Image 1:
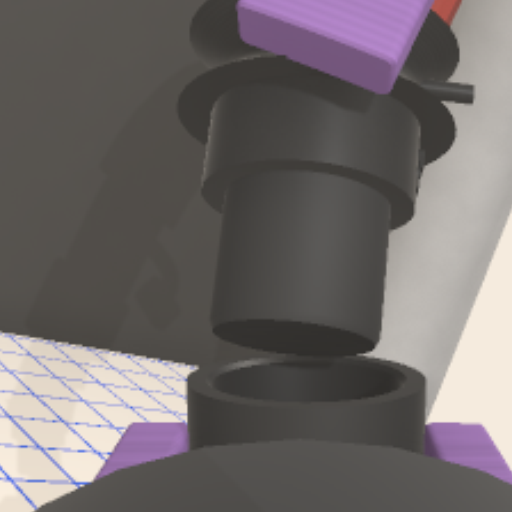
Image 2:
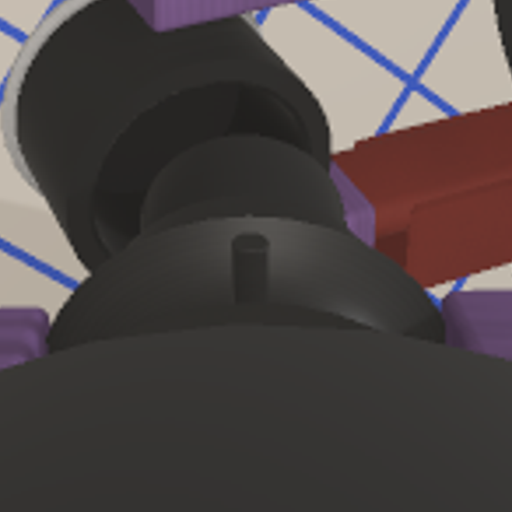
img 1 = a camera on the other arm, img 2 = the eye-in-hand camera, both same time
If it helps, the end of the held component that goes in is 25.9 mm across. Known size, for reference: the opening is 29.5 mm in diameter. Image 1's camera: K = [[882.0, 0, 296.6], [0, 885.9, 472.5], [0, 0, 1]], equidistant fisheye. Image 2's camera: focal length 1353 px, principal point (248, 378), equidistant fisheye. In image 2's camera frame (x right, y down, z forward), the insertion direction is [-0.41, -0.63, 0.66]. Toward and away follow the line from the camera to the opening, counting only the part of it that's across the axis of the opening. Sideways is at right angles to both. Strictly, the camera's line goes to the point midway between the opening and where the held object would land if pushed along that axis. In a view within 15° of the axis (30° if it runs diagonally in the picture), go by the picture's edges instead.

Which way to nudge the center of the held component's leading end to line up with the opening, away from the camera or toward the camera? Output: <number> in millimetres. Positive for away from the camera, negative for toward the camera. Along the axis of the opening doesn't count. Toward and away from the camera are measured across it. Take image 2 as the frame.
-2.9

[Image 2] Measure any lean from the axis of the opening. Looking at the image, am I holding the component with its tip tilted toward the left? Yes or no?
No

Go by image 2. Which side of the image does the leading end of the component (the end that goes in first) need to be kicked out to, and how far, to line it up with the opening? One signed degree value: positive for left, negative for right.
17°

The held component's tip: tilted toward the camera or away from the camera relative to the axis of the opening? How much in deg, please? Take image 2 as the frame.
away, 16°

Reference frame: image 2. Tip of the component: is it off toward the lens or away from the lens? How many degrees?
Away from the lens, 16°
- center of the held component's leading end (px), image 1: (293, 339)
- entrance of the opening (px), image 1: (306, 376)
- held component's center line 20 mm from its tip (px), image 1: (306, 214)
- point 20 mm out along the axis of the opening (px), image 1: (306, 246)
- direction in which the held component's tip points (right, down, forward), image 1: [-0.10, 0.99, -0.06]
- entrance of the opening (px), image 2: (203, 186)
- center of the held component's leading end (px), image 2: (242, 219)
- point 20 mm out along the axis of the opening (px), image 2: (267, 276)
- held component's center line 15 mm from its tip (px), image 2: (244, 286)
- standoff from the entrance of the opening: 6.3 mm
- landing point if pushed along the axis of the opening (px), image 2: (223, 193)
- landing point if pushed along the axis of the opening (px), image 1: (293, 380)

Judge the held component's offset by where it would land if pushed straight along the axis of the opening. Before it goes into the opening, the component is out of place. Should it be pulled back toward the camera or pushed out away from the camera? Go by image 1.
Pushed out

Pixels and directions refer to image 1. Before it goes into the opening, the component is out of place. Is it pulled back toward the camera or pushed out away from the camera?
Pulled back

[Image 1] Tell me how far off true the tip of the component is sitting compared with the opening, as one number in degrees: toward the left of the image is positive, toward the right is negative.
6°

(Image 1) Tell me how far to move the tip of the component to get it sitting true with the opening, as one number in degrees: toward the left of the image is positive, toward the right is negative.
-6°
